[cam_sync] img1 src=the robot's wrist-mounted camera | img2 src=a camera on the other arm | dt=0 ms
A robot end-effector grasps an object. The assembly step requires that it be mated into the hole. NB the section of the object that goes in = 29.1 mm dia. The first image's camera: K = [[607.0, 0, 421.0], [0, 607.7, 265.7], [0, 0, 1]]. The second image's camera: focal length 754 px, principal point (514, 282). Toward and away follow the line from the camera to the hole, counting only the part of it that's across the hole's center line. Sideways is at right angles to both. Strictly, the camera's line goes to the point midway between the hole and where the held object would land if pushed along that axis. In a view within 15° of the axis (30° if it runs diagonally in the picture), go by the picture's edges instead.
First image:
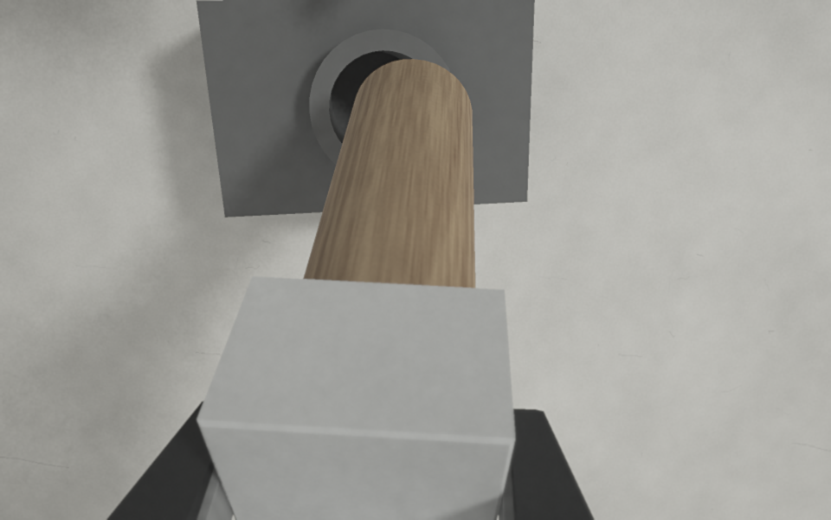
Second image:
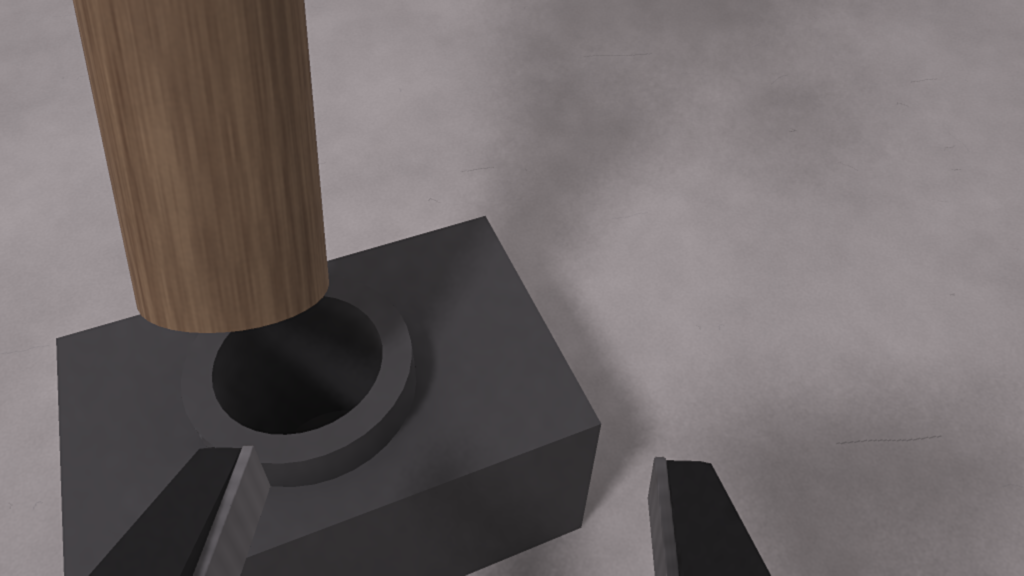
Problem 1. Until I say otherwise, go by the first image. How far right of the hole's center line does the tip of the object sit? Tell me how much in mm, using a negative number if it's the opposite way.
5.2

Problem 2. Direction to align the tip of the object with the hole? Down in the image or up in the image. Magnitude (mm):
0.0 mm

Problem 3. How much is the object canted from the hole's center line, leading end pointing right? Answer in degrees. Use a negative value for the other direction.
10

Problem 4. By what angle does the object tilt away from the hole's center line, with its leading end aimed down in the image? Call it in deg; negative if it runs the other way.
-22
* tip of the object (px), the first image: (412, 116)
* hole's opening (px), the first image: (385, 109)
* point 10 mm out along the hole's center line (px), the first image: (387, 112)
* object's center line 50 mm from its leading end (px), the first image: (395, 247)
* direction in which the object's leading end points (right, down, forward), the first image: [0.05, -0.66, 0.75]
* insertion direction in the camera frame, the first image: [-0.13, -0.33, 0.94]
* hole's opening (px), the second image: (298, 360)
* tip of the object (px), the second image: (236, 289)
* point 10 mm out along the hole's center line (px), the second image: (286, 327)
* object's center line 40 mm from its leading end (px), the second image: (198, 28)
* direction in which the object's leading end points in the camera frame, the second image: [-0.02, 0.91, 0.42]
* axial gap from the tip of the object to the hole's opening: 22.8 mm
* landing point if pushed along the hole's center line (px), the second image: (270, 368)
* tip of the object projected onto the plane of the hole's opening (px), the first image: (403, 109)
